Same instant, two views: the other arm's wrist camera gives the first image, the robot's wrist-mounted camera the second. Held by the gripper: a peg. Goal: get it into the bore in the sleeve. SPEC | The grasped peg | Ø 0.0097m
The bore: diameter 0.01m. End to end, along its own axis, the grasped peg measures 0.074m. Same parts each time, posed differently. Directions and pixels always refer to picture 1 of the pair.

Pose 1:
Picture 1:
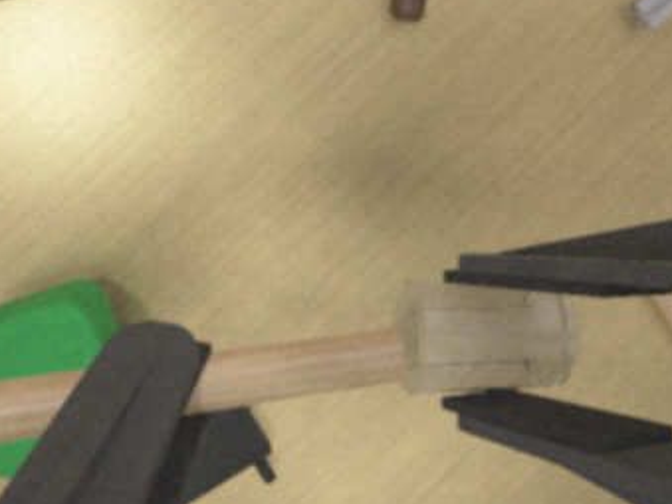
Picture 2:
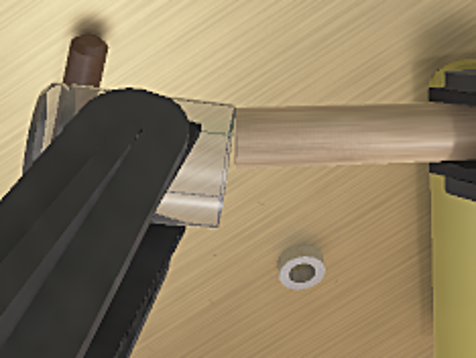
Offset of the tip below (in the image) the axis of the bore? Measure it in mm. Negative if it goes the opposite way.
3
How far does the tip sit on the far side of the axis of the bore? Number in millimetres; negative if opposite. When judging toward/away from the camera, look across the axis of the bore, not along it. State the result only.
4
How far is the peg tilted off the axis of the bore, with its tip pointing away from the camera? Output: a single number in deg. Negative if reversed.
-6.1
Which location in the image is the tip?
(398, 354)
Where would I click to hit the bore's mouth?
(408, 337)
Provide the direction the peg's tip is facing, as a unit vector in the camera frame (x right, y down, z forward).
[0.96, -0.11, 0.24]

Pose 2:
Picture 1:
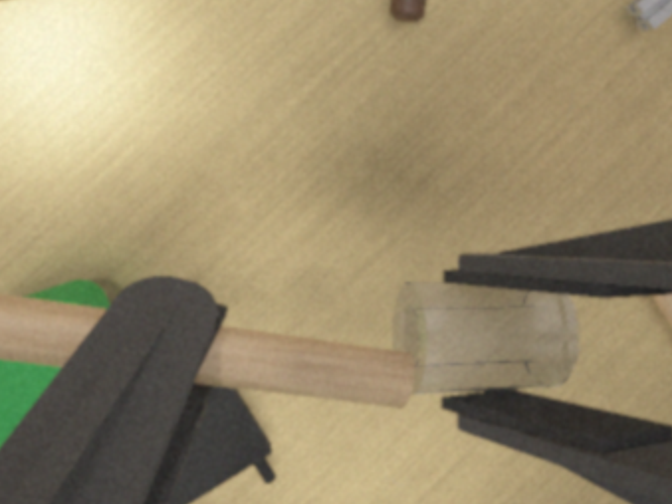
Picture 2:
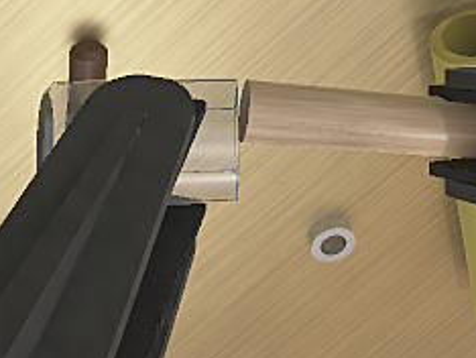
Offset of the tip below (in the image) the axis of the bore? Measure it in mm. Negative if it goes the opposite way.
7
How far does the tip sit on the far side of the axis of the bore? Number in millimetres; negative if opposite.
0
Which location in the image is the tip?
(405, 380)
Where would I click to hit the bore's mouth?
(408, 337)
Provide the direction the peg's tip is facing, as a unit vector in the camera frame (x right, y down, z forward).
[0.94, 0.17, 0.30]

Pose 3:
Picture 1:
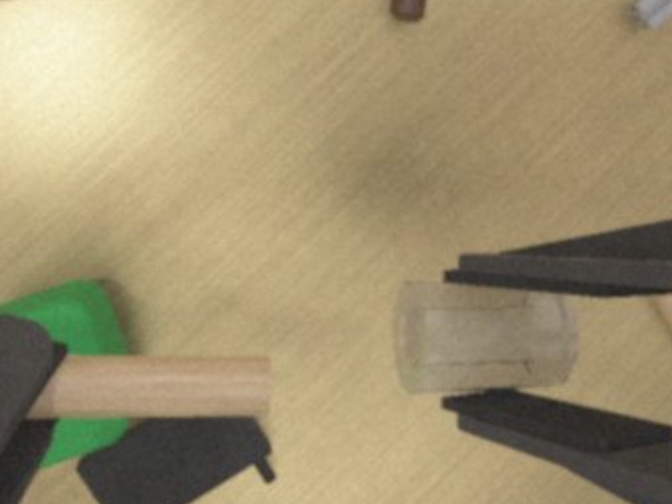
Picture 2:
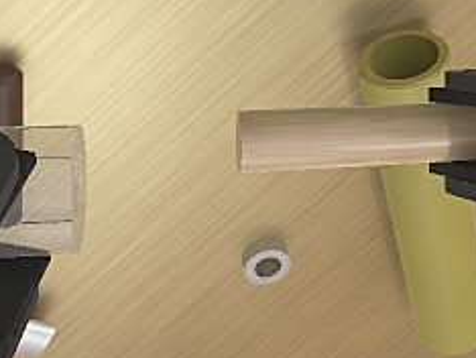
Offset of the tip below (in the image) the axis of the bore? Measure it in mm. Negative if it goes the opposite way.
7
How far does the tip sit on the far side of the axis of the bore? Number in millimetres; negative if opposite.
3
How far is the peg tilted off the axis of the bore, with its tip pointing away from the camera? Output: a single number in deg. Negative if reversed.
-2.8
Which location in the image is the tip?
(268, 385)
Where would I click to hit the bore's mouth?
(408, 337)
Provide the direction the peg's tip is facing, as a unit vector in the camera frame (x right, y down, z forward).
[0.96, 0.04, 0.28]
